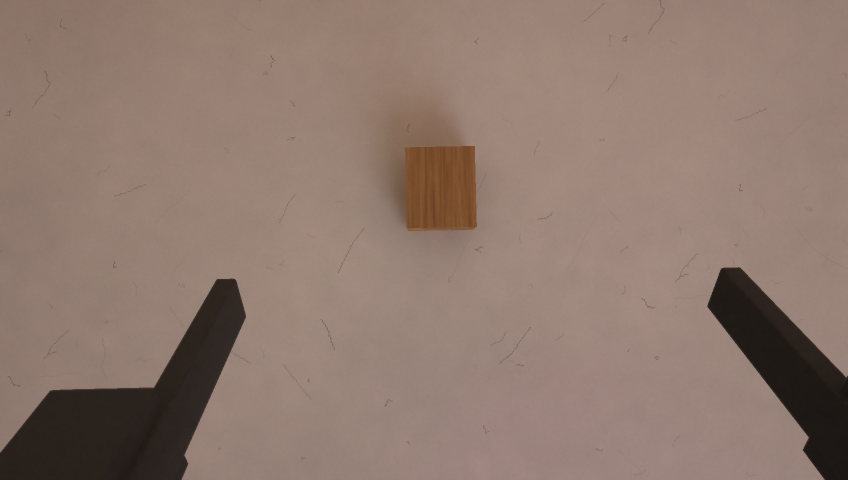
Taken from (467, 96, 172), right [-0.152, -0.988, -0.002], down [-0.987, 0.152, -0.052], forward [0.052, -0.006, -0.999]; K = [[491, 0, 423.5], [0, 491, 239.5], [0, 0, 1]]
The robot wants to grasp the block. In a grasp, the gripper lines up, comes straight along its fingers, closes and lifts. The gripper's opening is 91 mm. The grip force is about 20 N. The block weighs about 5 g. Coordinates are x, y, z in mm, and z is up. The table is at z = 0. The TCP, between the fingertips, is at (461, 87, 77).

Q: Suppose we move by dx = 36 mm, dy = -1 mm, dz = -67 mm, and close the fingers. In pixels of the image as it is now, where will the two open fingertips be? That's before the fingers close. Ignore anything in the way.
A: (306, 177) and (578, 171)

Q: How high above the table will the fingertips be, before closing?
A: 10 mm

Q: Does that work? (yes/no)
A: yes
